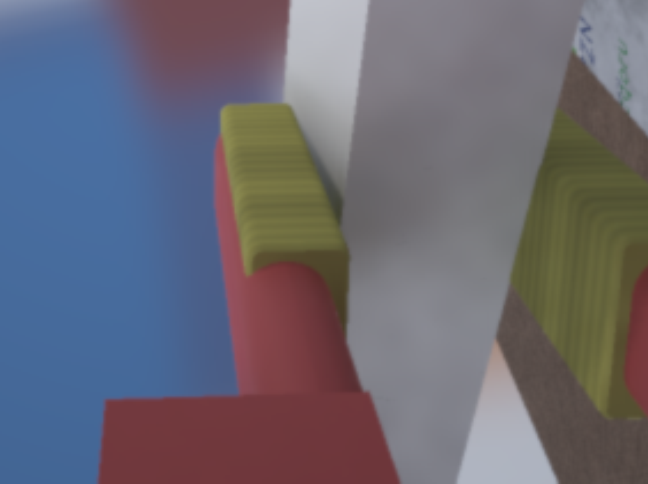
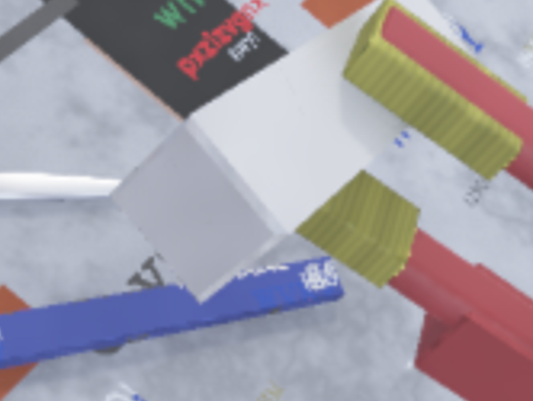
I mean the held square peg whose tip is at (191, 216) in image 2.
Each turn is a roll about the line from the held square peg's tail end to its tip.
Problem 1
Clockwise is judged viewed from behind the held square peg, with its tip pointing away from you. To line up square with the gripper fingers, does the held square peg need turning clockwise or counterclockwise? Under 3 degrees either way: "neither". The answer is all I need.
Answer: Clockwise

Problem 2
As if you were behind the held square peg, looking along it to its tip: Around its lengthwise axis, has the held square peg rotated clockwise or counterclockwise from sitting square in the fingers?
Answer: Counterclockwise

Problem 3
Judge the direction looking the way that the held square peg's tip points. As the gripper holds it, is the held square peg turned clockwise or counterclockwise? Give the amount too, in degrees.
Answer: Counterclockwise, 8.0 degrees

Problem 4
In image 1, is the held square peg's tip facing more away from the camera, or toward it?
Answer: Away

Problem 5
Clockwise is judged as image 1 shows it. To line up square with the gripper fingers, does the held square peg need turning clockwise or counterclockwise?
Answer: Clockwise
